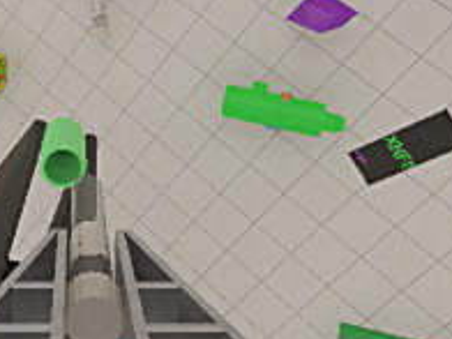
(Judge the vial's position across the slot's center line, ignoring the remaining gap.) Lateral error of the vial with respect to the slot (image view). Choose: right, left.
Right
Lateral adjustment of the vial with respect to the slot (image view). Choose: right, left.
Left
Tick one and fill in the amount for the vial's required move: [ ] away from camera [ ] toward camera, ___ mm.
Toward camera, 5 mm
